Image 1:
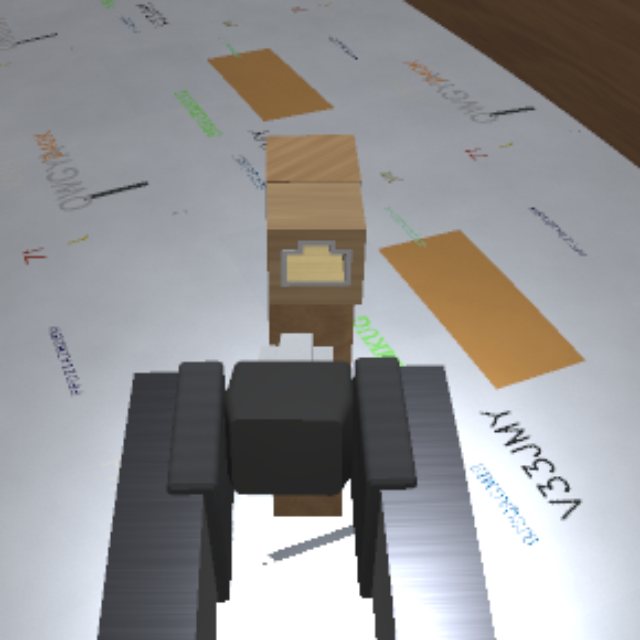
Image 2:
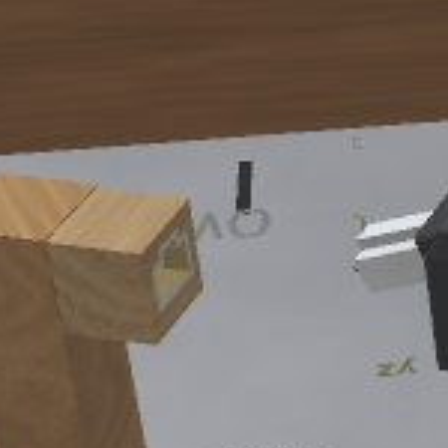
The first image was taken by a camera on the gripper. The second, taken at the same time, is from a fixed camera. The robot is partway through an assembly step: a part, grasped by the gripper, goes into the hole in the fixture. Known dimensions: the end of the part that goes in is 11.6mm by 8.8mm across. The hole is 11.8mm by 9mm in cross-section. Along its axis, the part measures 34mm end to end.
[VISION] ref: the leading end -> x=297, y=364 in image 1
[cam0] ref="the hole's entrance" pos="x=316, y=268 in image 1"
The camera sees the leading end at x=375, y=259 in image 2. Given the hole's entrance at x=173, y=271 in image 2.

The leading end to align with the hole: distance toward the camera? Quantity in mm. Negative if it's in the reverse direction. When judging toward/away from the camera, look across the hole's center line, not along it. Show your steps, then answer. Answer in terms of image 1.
Image 1: leading end at x=297, y=364, hole at x=316, y=268
Image 2: leading end at x=375, y=259, hole at x=173, y=271
Let g be the gap along the axis, d the offset away from image 1's camera, and s the offset to the right in image 1
s ≈ -4.3 mm
In image 1 it looks 15.4 mm out along the axis: 0.59 g + 0.81 d + 0.02 s = 15.4
In image 2 it looks 33.3 mm out along the axis: 0.9 g + 0.26 d + 0.34 s = 33.3
Solving: g = 41.9 mm, d = -11.4 mm
Final answer: -11.4

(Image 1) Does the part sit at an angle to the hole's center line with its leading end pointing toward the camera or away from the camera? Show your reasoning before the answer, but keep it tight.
If it were straight, the part would be seen about 42° from end-on
It's seen about 21° from end-on
Its back end leans 42 - 21 = 21° toward the camera, so its leading end points away from the camera
Final answer: Away

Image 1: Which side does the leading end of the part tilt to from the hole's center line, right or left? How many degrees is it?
Right, 3°
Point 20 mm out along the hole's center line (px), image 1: x=320, y=330
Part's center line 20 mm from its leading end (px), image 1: x=291, y=414
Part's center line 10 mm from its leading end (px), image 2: x=423, y=249
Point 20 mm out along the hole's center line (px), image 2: x=276, y=285
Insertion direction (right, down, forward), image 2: [-0.97, -0.13, 0.21]
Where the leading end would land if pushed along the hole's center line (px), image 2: x=151, y=231
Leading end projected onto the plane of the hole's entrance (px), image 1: x=292, y=222

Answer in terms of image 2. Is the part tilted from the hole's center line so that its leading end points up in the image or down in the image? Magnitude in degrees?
Down, 15°

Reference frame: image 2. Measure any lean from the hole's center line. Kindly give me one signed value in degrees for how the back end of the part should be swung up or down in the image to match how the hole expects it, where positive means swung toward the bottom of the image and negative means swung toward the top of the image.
+15°
